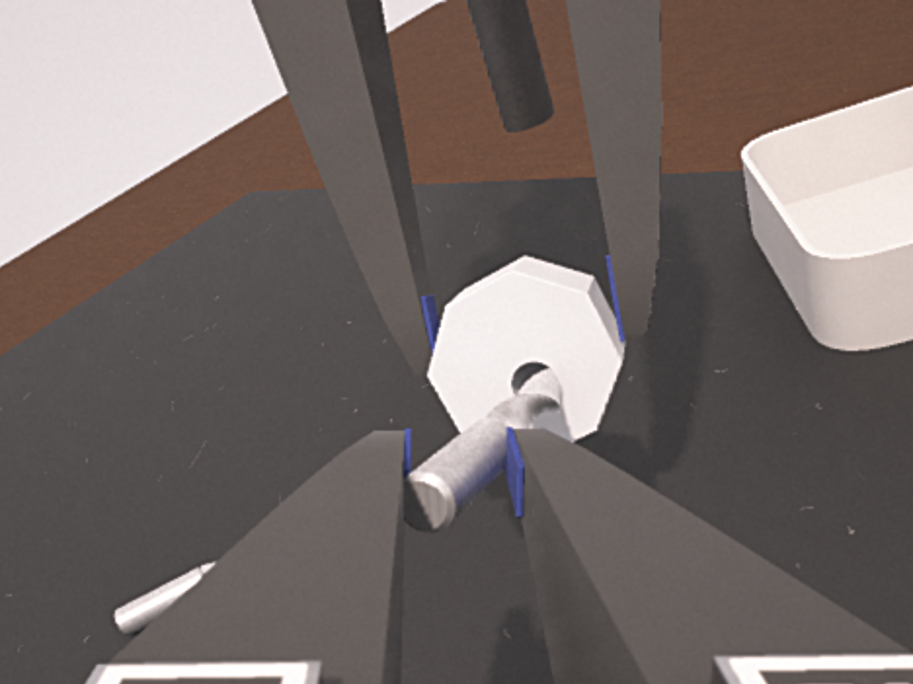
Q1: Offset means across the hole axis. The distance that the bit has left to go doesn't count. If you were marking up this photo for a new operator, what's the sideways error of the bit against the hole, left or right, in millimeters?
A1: Right, 4.4 mm
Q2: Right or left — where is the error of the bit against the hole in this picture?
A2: Right
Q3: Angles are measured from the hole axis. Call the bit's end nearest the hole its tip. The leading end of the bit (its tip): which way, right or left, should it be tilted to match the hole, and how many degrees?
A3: Left, 9°
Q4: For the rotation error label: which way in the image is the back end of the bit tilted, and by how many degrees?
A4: Left, 9°
